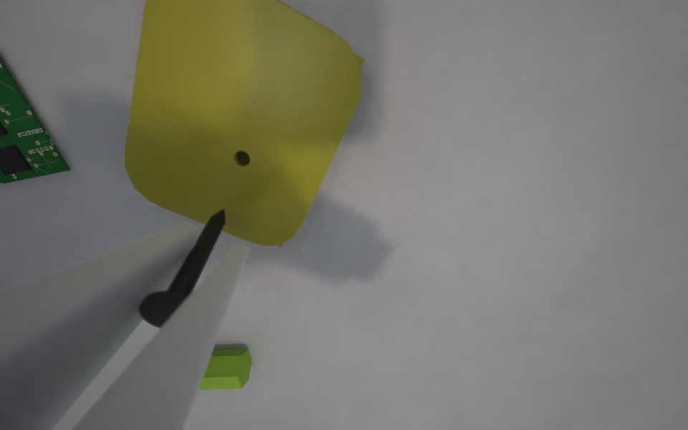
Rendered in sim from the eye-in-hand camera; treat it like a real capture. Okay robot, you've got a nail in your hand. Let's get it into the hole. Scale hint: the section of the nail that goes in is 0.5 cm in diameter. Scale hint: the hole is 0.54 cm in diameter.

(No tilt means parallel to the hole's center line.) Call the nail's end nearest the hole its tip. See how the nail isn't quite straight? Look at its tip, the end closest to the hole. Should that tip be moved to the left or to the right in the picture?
Right
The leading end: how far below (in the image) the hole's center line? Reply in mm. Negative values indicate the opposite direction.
18
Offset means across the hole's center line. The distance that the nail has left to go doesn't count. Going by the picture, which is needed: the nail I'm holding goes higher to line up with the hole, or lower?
higher
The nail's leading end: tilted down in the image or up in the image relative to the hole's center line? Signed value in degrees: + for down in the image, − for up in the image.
-7
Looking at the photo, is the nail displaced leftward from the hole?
Yes
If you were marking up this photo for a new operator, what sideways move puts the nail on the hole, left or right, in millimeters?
Right, 9 mm
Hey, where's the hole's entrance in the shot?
[242, 158]
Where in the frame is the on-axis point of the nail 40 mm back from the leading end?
[178, 294]
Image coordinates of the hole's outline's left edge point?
[234, 158]
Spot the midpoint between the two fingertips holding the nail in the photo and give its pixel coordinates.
[211, 254]
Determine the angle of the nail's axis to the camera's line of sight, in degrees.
33°
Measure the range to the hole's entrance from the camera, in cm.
9.7 cm
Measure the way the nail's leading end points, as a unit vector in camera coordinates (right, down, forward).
[-0.13, -0.51, 0.85]
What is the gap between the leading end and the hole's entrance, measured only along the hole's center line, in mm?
2 mm
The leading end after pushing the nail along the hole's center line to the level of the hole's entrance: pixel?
[226, 207]
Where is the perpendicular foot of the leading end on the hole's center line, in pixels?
[239, 160]
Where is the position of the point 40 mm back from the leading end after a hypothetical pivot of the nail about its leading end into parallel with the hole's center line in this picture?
[148, 279]
